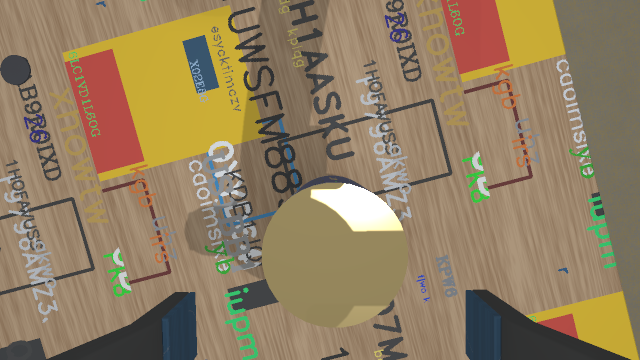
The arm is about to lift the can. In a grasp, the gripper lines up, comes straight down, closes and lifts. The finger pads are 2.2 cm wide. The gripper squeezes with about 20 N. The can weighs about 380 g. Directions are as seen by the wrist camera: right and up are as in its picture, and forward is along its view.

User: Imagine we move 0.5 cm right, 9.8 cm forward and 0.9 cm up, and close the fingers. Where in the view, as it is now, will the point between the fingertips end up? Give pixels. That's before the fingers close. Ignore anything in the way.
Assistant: (334, 244)

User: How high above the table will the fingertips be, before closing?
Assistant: 7.4 cm

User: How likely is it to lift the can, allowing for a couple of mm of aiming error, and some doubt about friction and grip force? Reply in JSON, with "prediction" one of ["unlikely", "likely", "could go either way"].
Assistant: {"prediction": "likely"}

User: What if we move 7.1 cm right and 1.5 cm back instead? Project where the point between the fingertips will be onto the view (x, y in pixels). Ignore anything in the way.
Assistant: (572, 341)

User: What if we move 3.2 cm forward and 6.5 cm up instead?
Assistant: (327, 138)

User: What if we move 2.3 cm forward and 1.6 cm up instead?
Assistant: (328, 260)

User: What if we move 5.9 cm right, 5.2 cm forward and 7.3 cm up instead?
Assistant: (450, 127)

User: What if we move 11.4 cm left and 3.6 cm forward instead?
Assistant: (64, 290)

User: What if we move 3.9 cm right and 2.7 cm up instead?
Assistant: (445, 243)

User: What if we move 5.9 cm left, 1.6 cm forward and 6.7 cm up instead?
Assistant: (173, 128)
